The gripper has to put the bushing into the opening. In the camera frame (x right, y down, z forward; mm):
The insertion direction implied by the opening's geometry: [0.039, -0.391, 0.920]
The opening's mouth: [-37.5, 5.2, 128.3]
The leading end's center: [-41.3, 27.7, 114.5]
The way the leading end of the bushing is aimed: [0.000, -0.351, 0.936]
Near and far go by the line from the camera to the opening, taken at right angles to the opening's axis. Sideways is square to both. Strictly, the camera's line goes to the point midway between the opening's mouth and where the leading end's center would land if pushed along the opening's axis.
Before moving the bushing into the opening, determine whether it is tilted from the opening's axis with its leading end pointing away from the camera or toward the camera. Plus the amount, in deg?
Away, 3 degrees
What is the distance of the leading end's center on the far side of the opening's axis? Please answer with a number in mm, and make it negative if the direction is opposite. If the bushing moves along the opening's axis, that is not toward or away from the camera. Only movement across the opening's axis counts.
14
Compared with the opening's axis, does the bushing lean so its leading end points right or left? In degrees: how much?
0 degrees
